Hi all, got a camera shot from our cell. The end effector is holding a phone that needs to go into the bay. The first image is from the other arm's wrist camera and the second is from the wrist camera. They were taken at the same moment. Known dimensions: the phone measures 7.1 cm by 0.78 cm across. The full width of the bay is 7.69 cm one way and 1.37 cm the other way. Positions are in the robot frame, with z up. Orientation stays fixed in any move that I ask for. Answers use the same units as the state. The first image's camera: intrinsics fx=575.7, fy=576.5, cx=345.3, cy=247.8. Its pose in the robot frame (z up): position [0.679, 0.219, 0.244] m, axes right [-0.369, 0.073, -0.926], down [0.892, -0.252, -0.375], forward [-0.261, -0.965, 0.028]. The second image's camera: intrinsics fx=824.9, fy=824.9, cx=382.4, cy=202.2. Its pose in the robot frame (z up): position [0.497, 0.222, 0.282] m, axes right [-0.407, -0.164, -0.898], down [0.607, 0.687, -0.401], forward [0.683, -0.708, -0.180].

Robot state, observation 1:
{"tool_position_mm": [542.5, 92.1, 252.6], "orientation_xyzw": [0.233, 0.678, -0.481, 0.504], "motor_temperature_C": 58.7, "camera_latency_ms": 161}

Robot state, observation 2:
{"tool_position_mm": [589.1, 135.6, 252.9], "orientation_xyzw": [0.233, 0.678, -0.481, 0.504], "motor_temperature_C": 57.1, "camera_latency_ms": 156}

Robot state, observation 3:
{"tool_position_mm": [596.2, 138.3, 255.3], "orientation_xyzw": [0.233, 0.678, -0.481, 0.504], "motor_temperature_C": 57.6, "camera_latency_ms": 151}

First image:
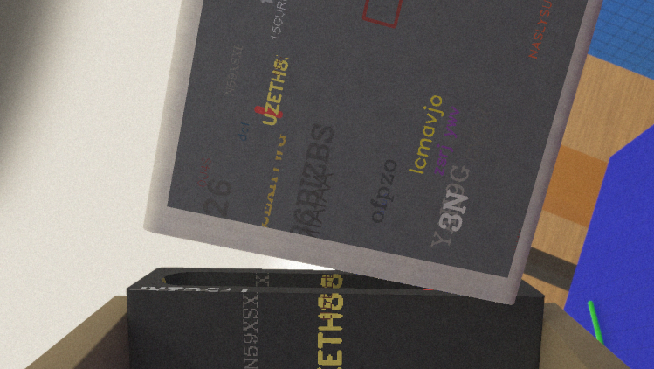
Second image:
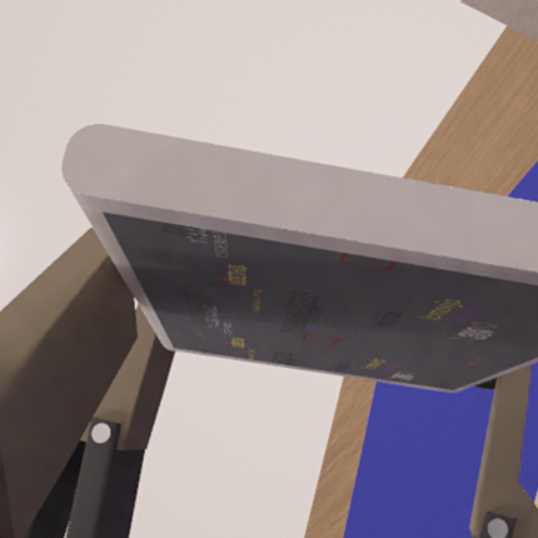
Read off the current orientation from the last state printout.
[0.233, 0.678, -0.481, 0.504]
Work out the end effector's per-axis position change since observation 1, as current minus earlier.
[53.7, 46.2, 2.7]
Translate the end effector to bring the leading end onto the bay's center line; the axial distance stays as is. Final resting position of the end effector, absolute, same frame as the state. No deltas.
[588.4, 121.0, 257.2]
